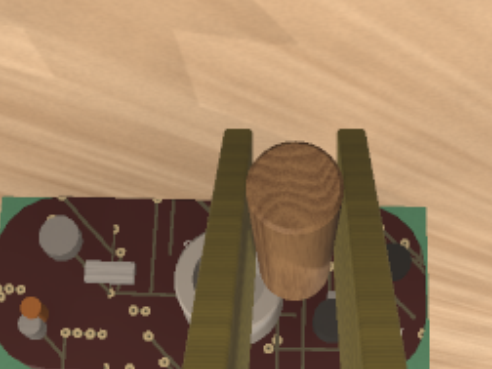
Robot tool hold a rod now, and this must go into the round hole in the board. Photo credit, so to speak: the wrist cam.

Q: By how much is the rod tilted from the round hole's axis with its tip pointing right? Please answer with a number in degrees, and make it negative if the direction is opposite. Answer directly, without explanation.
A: 2
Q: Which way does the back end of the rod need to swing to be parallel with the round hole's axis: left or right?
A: right
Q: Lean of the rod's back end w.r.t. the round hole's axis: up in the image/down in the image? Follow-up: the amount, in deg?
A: 3 degrees down
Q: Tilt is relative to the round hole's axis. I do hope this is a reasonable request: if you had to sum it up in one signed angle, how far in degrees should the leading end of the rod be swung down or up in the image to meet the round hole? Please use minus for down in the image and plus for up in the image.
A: -3°
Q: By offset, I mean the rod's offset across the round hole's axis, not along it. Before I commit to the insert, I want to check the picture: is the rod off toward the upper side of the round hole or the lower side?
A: It's off toward the upper side in the picture.
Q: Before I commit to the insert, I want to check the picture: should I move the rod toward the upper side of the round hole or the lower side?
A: Move it toward the lower side in the picture.
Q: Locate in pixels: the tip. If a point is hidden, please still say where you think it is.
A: (294, 266)
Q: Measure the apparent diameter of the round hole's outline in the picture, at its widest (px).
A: 73
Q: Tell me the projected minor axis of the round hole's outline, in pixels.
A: 70
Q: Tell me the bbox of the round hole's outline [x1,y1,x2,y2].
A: [192, 243, 265, 314]
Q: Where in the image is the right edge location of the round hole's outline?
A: (265, 278)
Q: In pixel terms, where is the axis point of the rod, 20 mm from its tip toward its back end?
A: (294, 234)
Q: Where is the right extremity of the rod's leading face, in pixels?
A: (326, 266)
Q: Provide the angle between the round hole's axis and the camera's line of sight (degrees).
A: 14
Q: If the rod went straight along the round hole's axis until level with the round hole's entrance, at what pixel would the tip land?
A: (294, 270)
